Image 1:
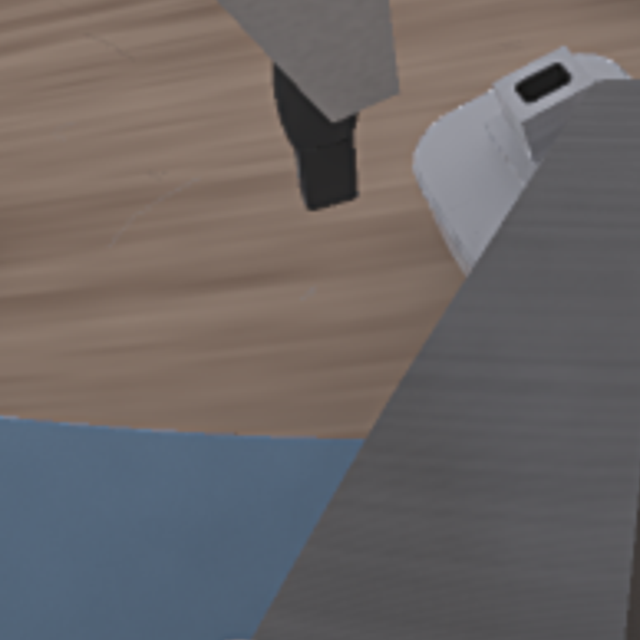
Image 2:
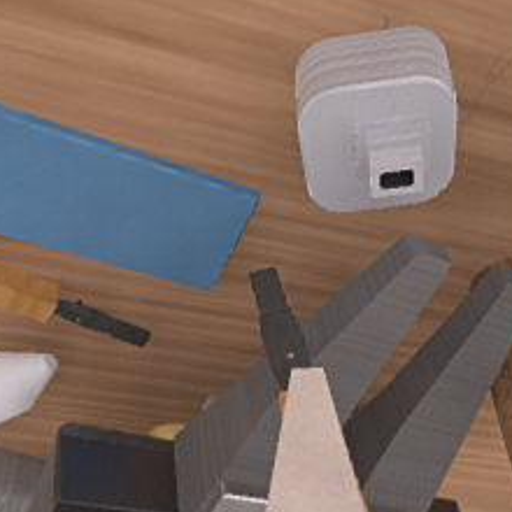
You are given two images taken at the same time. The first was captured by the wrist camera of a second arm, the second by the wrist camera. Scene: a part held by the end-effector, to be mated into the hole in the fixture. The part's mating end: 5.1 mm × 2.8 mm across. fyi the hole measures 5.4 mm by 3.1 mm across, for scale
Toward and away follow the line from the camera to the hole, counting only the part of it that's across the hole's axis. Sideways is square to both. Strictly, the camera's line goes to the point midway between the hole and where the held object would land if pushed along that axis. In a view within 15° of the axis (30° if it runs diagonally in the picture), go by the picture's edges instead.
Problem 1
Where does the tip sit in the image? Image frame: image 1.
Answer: [329, 194]

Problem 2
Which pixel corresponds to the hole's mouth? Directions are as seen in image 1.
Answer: [543, 82]

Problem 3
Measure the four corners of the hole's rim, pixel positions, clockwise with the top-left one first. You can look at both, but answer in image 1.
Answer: [514, 85], [558, 62], [572, 80], [527, 103]

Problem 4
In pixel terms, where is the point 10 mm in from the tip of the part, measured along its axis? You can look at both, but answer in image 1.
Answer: [321, 127]

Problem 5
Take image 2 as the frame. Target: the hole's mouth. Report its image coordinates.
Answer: [396, 179]

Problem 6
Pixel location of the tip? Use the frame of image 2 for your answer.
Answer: [262, 273]

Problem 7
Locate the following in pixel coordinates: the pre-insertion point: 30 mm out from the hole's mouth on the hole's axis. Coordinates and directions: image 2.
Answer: [417, 316]

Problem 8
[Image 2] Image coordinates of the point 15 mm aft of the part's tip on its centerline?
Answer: [285, 345]

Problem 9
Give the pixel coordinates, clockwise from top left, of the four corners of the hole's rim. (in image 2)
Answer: [380, 174], [412, 170], [412, 184], [381, 188]

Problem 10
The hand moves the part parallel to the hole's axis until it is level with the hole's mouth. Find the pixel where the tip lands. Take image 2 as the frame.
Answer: [261, 233]

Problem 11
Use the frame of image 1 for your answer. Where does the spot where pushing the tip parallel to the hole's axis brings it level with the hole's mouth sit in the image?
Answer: [363, 253]

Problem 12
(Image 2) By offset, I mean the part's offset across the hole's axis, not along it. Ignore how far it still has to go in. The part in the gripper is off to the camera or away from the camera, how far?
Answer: Away from the camera, 9 mm.

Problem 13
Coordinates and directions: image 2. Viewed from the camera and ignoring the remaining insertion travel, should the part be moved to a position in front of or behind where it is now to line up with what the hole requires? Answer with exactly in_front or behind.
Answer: in_front

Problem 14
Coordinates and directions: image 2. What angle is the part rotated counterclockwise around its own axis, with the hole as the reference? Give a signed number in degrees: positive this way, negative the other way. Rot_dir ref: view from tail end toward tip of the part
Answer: -6

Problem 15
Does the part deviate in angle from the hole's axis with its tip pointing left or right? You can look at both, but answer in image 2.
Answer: left

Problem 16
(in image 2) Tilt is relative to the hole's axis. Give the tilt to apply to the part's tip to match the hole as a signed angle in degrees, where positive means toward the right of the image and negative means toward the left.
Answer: +13°

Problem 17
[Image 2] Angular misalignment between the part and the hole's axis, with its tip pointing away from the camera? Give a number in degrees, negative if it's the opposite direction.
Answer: -9

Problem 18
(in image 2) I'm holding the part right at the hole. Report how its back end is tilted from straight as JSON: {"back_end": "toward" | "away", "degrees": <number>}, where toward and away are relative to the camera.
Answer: {"back_end": "away", "degrees": 9}

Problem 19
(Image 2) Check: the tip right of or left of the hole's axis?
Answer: left

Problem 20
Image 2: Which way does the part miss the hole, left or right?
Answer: left
